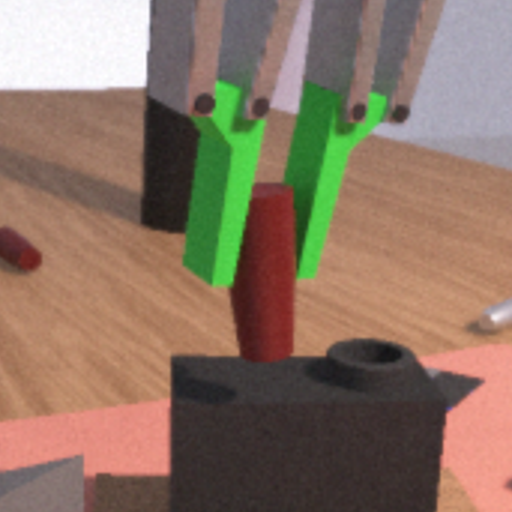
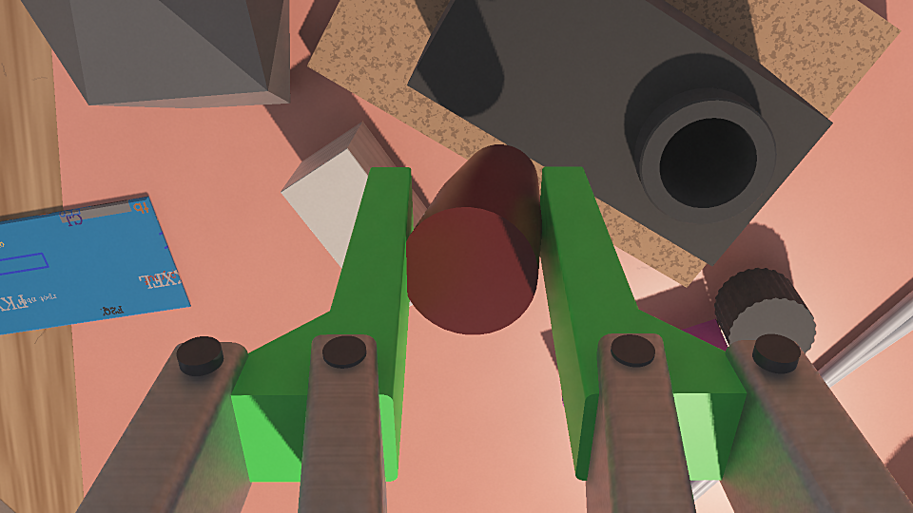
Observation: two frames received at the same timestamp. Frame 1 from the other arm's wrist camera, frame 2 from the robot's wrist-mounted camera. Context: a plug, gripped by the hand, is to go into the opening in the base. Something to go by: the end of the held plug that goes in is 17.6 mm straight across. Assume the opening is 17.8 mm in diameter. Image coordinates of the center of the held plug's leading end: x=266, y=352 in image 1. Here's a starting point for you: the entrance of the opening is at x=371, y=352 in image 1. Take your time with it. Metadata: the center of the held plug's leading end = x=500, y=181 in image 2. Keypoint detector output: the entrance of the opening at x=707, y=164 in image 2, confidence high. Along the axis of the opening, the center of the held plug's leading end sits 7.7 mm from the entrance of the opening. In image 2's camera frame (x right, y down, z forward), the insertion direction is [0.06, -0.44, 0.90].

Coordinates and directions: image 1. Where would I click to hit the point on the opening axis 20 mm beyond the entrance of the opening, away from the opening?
x=376, y=284

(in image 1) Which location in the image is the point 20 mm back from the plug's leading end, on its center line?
x=261, y=277

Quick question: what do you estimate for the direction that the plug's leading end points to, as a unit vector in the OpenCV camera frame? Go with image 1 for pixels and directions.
[0.05, 0.98, 0.17]

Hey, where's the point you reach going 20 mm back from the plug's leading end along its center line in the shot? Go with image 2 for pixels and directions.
x=487, y=217

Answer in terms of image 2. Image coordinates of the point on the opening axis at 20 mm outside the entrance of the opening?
x=734, y=204

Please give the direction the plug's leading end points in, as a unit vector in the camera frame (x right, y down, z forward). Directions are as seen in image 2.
[0.15, -0.38, 0.91]

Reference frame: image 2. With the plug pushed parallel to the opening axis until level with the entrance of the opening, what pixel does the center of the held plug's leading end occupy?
x=500, y=166

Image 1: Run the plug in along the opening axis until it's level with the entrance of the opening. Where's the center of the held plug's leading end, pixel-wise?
x=265, y=380

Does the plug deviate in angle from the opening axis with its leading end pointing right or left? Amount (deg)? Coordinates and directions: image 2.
3.5° right

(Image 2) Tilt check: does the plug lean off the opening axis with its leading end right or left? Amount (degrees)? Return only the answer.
3.5° right

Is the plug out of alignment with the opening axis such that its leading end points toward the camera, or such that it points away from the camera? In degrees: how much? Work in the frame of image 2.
5.2° away

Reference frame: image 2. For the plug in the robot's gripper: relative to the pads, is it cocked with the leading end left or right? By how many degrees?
9.0° right

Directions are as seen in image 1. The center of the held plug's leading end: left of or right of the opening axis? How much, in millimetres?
28.0 mm left

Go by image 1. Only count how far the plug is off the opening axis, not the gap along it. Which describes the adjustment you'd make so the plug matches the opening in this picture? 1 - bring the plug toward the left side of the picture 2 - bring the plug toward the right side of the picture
2
